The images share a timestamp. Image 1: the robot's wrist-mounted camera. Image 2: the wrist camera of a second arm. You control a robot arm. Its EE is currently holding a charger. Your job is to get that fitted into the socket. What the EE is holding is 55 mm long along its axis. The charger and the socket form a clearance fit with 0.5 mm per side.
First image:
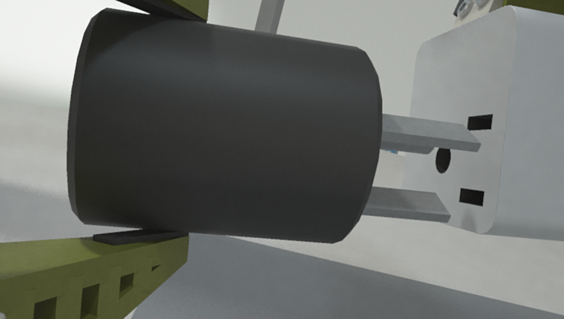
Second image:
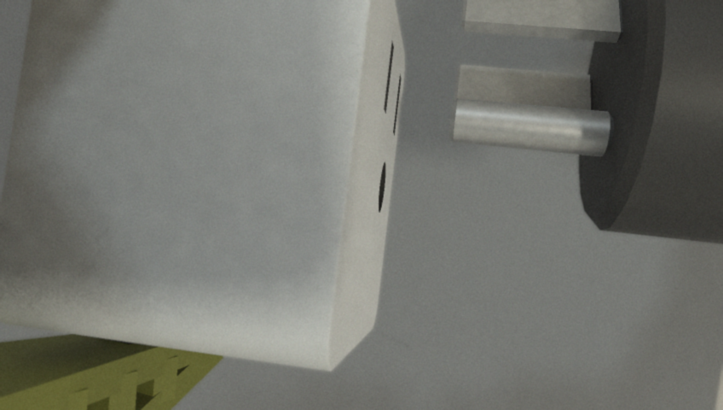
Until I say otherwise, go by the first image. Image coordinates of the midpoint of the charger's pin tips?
(444, 157)
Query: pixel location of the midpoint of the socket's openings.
(459, 159)
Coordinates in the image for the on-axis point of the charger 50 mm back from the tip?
(129, 120)
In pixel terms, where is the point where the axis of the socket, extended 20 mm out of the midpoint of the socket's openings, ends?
(354, 146)
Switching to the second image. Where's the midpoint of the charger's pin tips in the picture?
(455, 80)
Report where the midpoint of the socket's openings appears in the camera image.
(388, 136)
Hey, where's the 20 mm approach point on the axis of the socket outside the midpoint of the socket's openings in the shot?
(567, 153)
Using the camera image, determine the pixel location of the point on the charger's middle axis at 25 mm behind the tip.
(685, 100)
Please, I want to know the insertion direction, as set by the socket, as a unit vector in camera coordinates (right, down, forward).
[-0.99, -0.11, 0.13]
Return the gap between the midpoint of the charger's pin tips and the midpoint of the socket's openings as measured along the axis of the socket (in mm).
6.9 mm
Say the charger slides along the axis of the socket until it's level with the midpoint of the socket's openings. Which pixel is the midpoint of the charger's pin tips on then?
(395, 75)
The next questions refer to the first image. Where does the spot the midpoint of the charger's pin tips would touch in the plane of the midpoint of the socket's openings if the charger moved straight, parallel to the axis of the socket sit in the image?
(482, 162)
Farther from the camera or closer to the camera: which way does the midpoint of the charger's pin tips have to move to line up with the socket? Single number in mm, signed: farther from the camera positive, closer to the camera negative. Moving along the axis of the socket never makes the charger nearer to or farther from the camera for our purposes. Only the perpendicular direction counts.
7.2
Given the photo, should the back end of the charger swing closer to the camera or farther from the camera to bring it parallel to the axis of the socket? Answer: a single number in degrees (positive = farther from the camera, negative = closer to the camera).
0
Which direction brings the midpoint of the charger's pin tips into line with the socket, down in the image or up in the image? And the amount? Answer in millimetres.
Up, 0.1 mm
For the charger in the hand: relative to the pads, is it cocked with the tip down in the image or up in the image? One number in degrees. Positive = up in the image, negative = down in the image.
-1
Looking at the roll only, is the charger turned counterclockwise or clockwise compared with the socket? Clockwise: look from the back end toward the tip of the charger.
Clockwise
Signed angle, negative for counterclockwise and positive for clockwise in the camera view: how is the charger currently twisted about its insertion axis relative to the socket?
29°
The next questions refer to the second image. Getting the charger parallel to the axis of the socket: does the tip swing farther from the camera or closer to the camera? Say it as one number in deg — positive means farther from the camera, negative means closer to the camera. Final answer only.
0
